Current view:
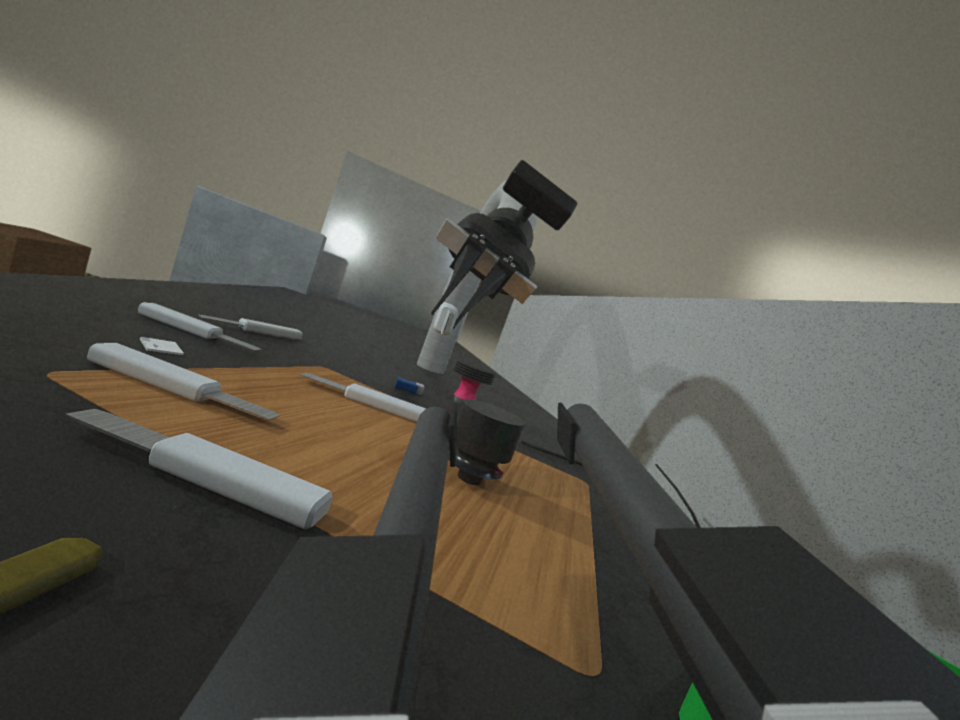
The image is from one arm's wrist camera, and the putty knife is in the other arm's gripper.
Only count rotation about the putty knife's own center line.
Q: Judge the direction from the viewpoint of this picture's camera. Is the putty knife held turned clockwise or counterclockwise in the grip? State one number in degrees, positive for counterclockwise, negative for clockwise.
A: +16

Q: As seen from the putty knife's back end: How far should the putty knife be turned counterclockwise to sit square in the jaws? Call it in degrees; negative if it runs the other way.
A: +16

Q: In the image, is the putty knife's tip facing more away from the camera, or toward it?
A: toward

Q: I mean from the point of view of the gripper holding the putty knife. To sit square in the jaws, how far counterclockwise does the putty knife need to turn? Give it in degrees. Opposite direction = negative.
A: +16
